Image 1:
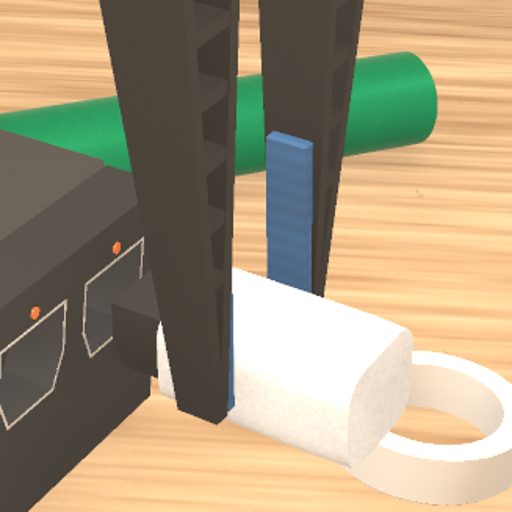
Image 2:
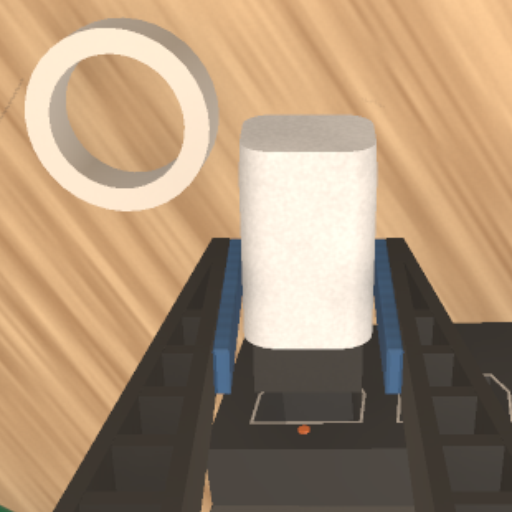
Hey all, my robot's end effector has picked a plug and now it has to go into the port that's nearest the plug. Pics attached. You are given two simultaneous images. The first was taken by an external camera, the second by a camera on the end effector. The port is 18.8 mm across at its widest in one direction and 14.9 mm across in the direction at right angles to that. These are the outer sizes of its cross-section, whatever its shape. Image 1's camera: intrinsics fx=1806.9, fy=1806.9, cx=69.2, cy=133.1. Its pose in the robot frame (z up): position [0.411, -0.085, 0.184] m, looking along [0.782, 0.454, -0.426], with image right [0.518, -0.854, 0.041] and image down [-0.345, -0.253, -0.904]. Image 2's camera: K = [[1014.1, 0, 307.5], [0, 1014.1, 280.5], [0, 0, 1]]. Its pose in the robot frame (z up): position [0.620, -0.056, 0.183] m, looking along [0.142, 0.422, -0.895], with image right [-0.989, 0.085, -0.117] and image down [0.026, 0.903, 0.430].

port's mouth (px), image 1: (112, 300)
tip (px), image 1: (143, 311)
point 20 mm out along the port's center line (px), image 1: (217, 336)
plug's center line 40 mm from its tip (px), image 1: (354, 388)
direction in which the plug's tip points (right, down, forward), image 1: [-0.81, -0.25, 0.54]
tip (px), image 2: (308, 370)
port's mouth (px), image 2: (310, 398)
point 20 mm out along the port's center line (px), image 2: (301, 300)
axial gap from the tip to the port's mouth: 0.60 cm
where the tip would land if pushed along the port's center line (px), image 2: (310, 398)
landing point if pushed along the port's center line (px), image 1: (112, 300)

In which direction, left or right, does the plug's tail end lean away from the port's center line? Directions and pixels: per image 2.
right

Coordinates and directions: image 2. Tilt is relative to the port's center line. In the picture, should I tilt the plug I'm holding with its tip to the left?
No

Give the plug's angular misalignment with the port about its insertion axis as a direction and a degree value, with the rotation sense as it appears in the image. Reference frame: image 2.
anticlockwise 7 deg

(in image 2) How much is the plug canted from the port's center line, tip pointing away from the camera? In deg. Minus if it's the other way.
3

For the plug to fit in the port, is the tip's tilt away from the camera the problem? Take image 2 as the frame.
Yes

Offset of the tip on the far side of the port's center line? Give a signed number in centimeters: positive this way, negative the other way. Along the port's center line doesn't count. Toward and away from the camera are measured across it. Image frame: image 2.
0.00

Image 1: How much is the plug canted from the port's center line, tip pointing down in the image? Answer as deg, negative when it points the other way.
-1
